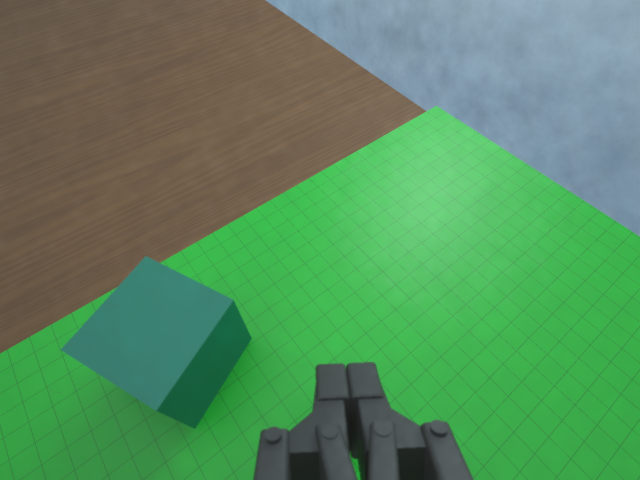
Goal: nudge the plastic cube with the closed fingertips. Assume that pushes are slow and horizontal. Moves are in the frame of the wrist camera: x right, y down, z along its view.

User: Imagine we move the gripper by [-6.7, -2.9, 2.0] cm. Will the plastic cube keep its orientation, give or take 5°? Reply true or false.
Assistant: false

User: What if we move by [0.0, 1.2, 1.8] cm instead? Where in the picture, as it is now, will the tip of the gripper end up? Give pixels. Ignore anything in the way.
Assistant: [342, 404]

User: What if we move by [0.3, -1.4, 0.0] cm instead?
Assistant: [352, 353]

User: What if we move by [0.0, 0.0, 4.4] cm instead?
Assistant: [339, 354]

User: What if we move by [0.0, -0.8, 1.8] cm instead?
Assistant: [342, 354]

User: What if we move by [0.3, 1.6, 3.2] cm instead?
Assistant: [347, 397]
